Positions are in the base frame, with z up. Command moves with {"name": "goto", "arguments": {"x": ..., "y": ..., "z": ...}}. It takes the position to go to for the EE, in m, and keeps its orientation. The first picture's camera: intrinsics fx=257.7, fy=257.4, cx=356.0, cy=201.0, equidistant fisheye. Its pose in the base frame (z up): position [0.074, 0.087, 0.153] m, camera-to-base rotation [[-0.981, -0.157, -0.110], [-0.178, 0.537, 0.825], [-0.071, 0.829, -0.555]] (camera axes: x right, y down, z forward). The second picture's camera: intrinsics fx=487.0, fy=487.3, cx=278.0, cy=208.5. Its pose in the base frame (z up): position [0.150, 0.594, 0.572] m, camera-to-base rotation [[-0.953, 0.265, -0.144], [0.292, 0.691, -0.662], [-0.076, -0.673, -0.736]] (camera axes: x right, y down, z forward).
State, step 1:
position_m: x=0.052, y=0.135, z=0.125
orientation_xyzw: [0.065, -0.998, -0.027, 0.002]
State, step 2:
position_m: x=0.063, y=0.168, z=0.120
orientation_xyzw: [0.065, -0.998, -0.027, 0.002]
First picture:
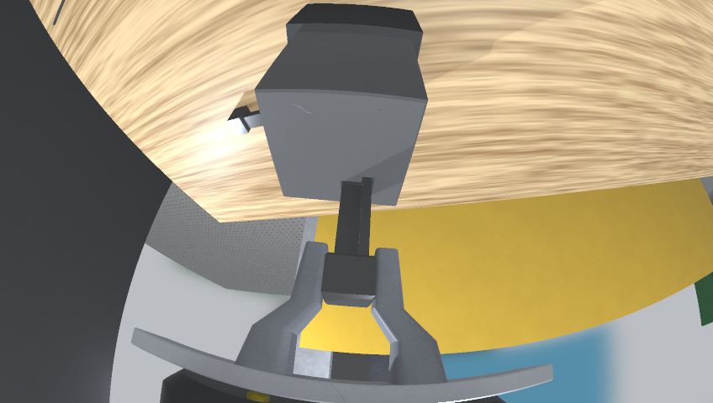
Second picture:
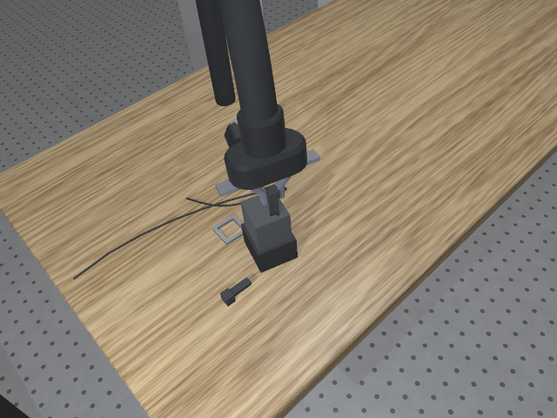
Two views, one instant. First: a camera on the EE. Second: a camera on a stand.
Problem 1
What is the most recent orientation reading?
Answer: [0.065, -0.998, -0.027, 0.002]
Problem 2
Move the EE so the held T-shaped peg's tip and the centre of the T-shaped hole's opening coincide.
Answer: {"name": "goto", "arguments": {"x": 0.063, "y": 0.168, "z": 0.119}}
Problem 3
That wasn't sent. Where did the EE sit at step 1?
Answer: x=0.052, y=0.135, z=0.125
